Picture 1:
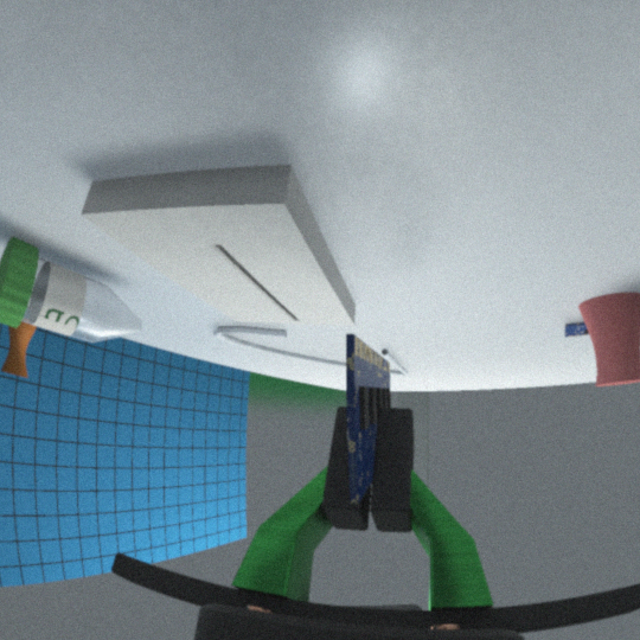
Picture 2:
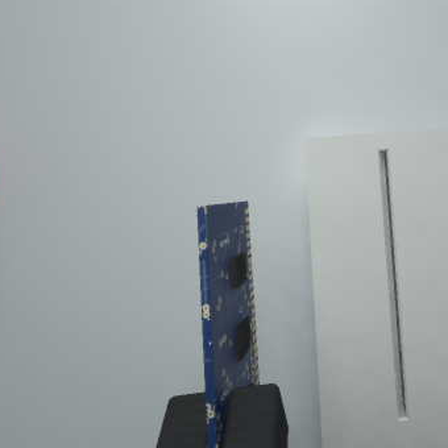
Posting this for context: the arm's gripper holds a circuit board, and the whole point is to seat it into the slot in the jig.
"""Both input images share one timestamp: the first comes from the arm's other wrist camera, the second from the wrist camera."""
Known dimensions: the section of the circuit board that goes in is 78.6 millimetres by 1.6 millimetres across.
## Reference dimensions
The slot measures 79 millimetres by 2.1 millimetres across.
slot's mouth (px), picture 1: [266, 293]
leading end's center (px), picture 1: [375, 352]
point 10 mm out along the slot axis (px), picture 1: [262, 322]
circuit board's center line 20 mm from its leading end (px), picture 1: [376, 423]
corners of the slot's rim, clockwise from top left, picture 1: [214, 247], [221, 247], [298, 320], [293, 320]
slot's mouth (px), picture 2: [393, 281]
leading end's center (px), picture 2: [255, 363]
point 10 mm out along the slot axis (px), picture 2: [399, 291]
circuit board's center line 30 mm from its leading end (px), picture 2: [217, 439]
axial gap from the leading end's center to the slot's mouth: 0.0202 m
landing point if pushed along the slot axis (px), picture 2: [267, 329]
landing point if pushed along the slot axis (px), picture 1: [377, 284]
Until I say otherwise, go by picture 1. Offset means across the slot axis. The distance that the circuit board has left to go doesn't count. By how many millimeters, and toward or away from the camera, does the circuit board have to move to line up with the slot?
19.9 mm away from the camera.
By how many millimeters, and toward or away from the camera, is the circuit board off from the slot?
19.9 mm toward the camera.
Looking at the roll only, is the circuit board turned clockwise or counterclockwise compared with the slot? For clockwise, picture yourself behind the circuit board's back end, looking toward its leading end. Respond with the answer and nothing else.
counterclockwise
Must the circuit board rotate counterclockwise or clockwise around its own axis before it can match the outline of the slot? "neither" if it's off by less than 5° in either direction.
neither
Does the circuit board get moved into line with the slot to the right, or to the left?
left
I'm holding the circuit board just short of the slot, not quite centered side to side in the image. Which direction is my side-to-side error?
Rightward.
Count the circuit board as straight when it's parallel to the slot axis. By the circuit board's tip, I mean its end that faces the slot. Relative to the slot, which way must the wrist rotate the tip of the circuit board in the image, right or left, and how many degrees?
Right, 3 degrees
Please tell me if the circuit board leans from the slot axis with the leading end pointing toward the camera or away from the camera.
toward
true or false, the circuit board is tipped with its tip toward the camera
true
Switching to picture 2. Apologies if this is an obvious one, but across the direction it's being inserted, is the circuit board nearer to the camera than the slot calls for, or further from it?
further
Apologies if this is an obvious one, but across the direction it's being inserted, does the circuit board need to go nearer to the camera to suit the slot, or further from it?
nearer
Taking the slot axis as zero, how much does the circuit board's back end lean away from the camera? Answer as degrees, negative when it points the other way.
-3
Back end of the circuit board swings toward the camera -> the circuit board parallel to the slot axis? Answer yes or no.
no
